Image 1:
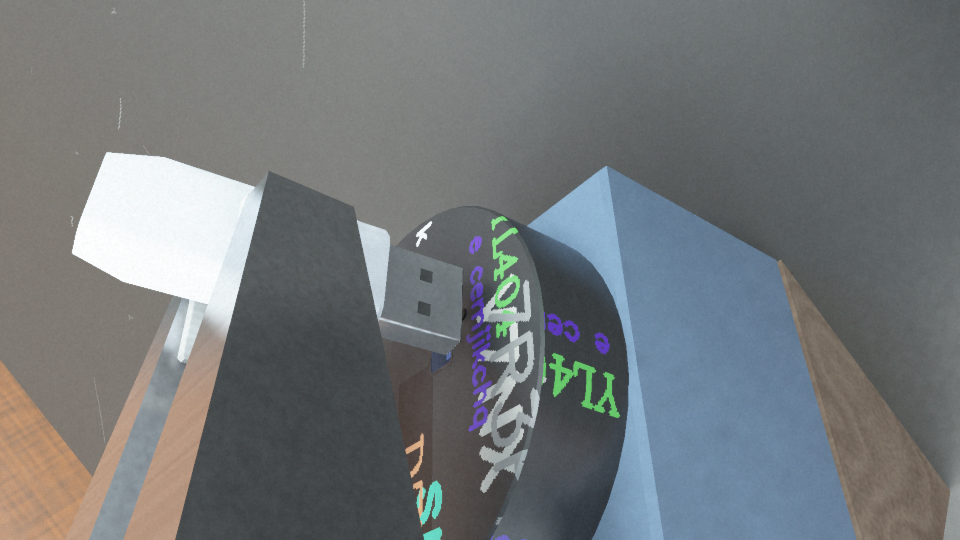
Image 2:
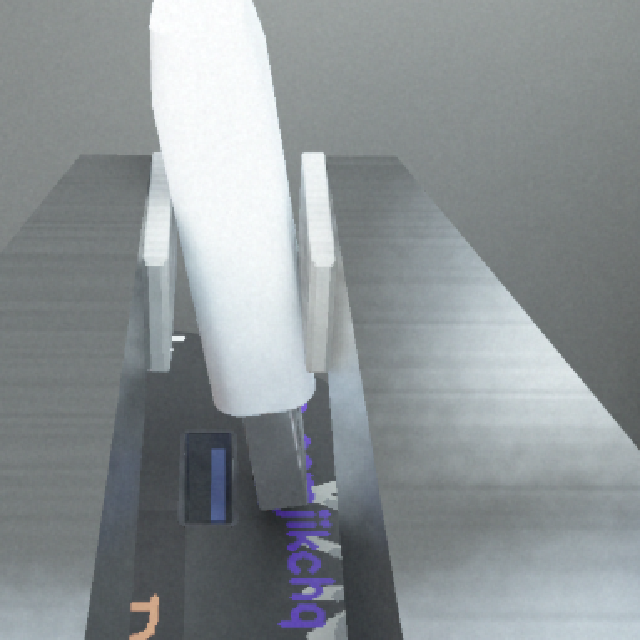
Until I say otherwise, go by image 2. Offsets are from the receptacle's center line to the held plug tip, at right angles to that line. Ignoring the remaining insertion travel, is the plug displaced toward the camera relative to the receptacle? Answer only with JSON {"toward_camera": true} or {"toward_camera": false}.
{"toward_camera": true}
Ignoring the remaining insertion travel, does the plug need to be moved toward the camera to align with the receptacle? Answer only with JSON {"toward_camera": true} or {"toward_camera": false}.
{"toward_camera": false}
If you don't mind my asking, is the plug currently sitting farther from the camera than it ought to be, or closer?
closer
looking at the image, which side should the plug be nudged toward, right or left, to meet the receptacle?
left
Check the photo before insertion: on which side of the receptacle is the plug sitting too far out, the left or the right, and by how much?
The right, 7.1 mm
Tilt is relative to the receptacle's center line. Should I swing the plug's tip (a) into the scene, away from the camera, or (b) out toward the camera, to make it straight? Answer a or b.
a
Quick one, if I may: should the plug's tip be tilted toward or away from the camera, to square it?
Away
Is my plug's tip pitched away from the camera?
No.
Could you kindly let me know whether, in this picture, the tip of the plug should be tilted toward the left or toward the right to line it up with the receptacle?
The tip should be tilted toward the left.
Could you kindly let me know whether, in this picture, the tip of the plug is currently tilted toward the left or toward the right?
The tip is tilted toward the right.
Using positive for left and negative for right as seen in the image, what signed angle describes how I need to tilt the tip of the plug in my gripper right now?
9°
